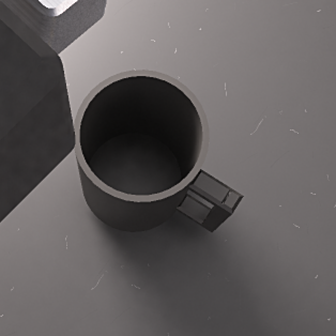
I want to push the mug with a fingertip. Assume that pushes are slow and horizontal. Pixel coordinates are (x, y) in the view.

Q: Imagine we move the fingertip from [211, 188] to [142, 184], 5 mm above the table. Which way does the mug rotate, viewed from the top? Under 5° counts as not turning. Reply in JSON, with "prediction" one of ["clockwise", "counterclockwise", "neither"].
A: {"prediction": "neither"}
